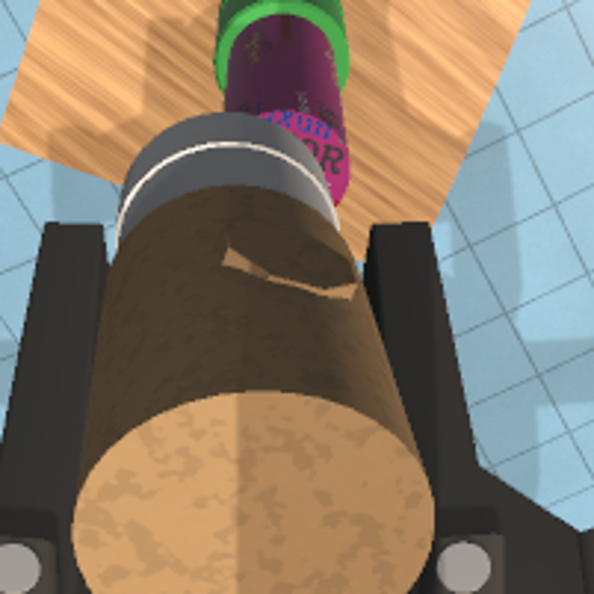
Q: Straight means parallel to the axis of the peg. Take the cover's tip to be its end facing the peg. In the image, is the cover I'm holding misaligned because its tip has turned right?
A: No
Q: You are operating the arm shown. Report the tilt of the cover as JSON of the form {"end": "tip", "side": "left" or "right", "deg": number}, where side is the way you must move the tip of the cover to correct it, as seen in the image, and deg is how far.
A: {"end": "tip", "side": "right", "deg": 4.0}
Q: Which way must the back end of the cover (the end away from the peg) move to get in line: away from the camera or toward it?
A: Away from the camera
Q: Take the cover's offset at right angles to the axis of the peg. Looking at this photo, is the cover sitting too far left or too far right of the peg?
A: It's sitting too far left.
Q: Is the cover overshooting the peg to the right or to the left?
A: left
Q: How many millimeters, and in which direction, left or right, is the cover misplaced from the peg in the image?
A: 7 mm, left
